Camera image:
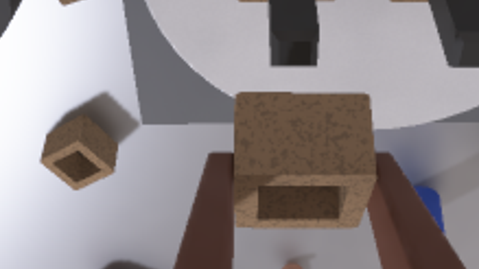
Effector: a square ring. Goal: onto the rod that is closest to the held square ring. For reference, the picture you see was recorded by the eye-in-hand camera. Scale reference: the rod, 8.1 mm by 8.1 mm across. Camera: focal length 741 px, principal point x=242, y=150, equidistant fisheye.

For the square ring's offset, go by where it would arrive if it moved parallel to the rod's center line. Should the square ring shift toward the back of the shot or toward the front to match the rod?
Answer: Toward the front
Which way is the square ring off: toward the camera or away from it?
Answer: Away from the camera, 5.1 mm.
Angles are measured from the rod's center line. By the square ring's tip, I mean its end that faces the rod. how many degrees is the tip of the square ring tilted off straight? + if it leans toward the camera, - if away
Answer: +15°
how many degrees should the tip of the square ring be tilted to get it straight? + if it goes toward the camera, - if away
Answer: -15°
